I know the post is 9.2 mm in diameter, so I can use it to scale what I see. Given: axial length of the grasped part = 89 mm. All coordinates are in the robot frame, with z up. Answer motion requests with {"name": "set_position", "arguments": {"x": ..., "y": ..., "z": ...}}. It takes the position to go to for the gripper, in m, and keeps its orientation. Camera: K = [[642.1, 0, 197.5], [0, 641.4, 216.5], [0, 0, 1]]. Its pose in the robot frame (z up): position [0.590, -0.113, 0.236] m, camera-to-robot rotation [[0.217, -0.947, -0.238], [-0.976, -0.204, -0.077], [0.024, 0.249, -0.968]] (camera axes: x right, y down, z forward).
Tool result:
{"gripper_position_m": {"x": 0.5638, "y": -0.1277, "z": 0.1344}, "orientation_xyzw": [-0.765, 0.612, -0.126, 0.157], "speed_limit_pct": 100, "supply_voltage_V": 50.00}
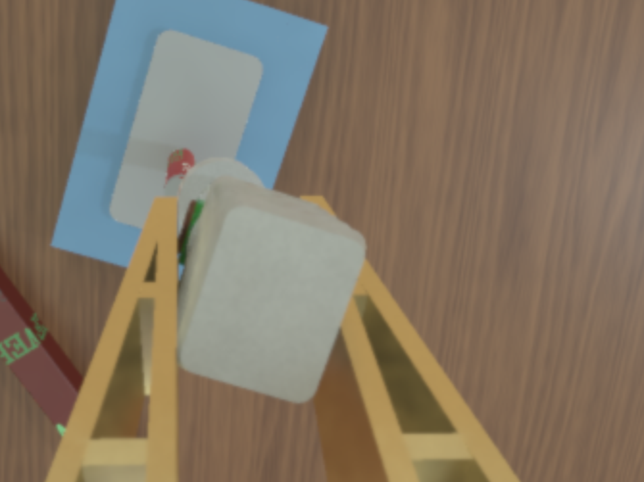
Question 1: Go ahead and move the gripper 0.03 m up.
{"name": "set_position", "arguments": {"x": 0.5638, "y": -0.1277, "z": 0.1644}}
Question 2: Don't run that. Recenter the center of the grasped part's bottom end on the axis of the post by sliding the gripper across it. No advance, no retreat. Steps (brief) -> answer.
Now at {"x": 0.5638, "y": -0.1277, "z": 0.1344}
Move by {"x": -0.0031, "y": 0.0090, "z": 0.0000}
x: 0.5638 - 0.0031 = 0.5607
y: -0.1277 + 0.0090 = -0.1187
z: 0.1344 + 0.0000 = 0.1344
=> {"name": "set_position", "arguments": {"x": 0.5607, "y": -0.1187, "z": 0.1344}}
